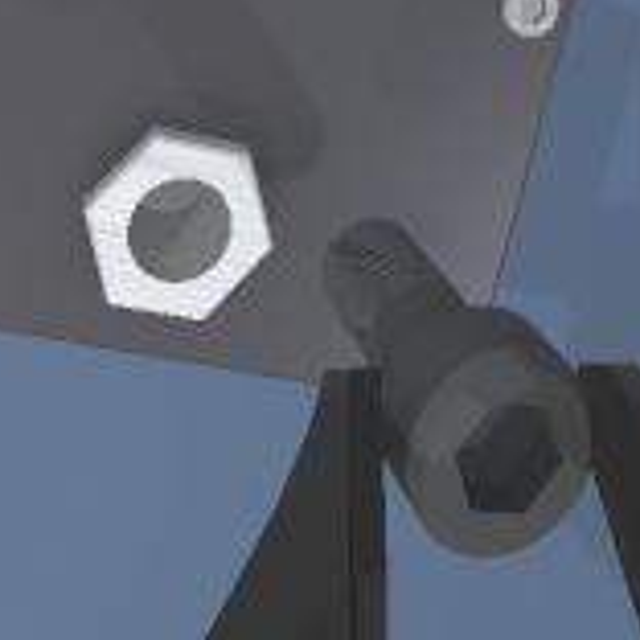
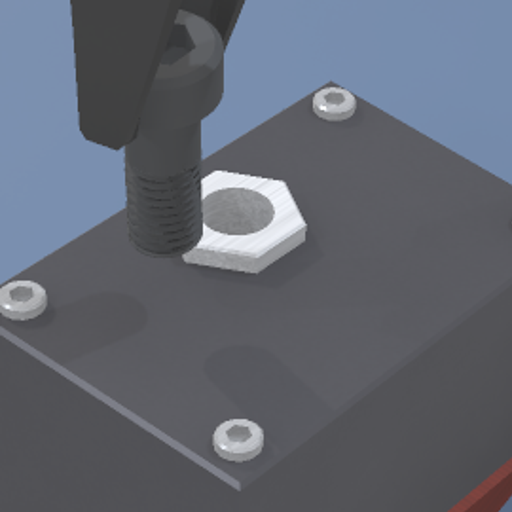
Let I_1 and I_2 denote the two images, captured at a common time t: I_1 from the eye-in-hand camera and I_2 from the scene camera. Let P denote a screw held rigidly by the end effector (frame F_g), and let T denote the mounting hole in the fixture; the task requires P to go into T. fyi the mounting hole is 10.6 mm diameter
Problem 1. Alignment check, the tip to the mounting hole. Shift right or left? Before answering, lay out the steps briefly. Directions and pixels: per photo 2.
Tip at (165, 233), mounting hole at (236, 211)
Gap along the axis ≈ 8.4 mm
Pushed straight in, it lands at (163, 280)
Its miss has a component of 69.5 px left
Scale that way ≈ 7.44 px/mm
Offset = 69.5 / 7.44 = 9.3 mm
Final answer: Right
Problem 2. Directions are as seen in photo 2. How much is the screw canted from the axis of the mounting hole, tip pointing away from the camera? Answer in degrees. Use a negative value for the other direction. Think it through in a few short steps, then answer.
If it were straight, the screw would be seen about 49° from end-on
It's seen about 44° from end-on
Its back end leans 49 - 44 = 5° toward the camera, so its tip points away from the camera
Final answer: 5
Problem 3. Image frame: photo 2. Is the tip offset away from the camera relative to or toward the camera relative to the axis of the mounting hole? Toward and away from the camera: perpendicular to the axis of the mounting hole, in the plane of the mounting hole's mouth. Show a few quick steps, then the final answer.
Photo 2: tip at (165, 233), mounting hole at (236, 211)
Photo 1: tip at (367, 265), mounting hole at (180, 230)
Let g be the gap along the axis, d the offset away from photo 2's camera, and s the offset to the right in photo 2
s ≈ -9.3 mm
In photo 2 it looks -3.4 mm out along the axis: 0.77 g + 0.64 d + 0.01 s = -3.4
In photo 1 it looks 17.2 mm across the axis (right is positive): -0.96 d - 0.29 s = 17.2
Solving: g = 8.3 mm, d = -15.1 mm
Final answer: Toward
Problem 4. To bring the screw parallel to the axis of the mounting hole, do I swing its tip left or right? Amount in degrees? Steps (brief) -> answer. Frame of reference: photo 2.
Tip at (165, 233)
30 mm back along its center line: (160, 69)
If it were straight, that would be at (172, 55)
The difference has a component of 10.7 px left
At about 8.13 px/mm, that's 10.7 / 8.13 = 1.3 mm
Its back end leans asin(1.3 / 30) = 2° that way, so its tip points right
Final answer: 2° left
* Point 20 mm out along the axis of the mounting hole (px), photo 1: (195, 322)
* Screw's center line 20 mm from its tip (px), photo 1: (439, 363)
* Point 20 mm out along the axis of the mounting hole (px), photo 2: (243, 99)
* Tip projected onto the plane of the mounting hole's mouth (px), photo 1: (351, 231)
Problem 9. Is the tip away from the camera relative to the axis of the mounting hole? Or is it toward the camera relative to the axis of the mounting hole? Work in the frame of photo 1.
Away
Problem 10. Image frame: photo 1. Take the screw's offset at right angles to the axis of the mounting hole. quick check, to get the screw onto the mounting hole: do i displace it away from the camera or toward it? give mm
toward the camera, 7.1 mm
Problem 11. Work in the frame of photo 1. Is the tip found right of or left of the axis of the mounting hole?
Right
